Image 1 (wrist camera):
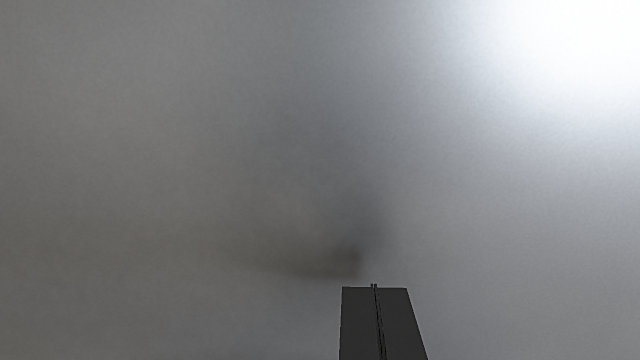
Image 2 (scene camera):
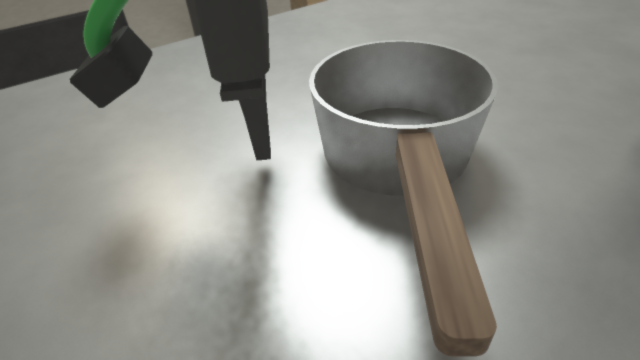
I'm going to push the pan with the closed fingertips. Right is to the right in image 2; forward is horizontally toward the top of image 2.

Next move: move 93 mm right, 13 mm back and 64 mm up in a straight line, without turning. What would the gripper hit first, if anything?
The pan
